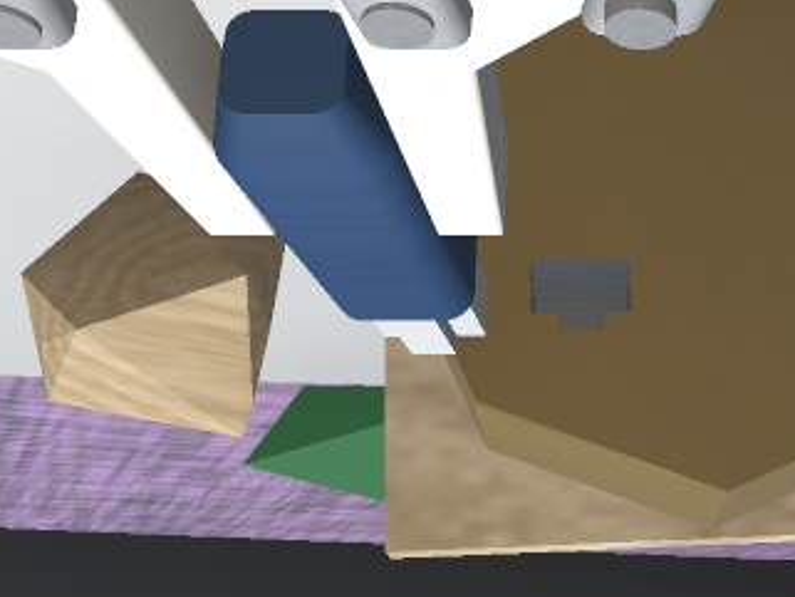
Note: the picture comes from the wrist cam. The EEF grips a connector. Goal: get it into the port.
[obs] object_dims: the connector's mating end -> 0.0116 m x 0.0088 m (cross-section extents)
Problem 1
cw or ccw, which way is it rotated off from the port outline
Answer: cw
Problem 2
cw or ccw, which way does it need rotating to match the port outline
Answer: ccw
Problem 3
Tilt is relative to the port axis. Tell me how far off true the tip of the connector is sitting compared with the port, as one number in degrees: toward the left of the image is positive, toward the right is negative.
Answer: -5.4°
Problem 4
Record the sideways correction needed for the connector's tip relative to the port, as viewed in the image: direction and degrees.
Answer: Left, 5.4°
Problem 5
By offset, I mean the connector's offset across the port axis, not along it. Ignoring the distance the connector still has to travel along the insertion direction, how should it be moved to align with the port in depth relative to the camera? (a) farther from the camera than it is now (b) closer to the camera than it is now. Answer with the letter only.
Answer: a
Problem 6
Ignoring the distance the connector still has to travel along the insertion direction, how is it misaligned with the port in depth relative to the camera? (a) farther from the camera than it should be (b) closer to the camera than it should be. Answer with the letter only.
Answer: b
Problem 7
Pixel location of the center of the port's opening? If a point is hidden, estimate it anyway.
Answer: [580, 285]
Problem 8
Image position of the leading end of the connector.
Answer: [437, 309]
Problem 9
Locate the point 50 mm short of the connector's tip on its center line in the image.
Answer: [311, 105]
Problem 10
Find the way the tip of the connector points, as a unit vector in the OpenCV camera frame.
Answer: [0.01, 0.24, 0.97]
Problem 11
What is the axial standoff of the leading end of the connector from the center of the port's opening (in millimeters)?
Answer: 3.9 mm
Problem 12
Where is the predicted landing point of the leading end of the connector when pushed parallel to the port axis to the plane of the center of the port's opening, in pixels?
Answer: [441, 320]
